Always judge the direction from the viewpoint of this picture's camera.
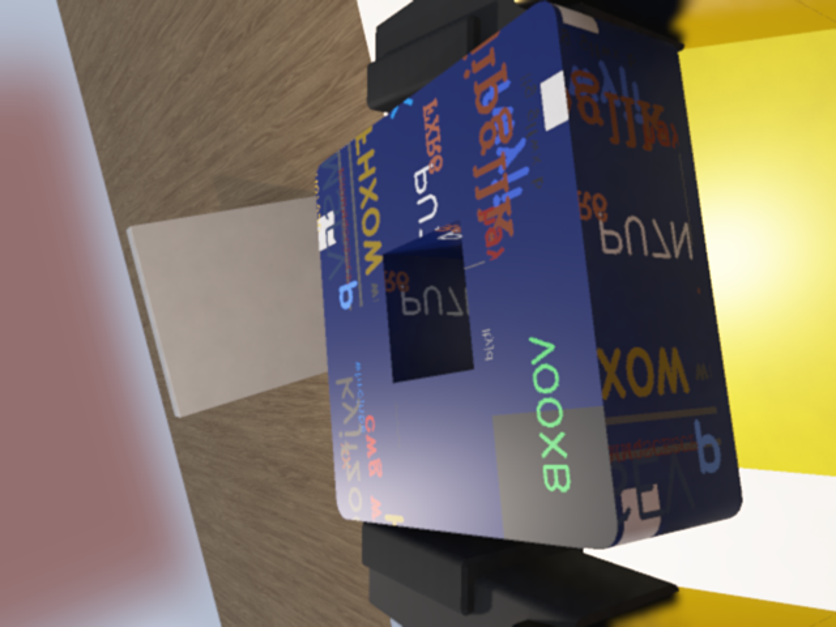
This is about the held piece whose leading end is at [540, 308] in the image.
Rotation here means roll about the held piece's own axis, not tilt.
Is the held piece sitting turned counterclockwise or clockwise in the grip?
Counterclockwise
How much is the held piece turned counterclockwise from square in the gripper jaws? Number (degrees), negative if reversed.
10
